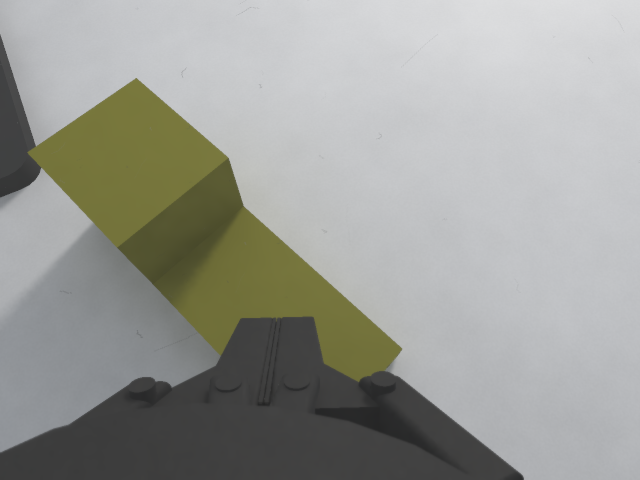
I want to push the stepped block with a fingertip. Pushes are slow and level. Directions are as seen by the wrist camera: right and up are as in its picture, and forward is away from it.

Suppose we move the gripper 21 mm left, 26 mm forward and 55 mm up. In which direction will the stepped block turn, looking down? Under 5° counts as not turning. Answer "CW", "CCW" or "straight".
CCW

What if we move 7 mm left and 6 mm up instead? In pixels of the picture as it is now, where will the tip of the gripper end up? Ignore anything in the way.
[247, 323]
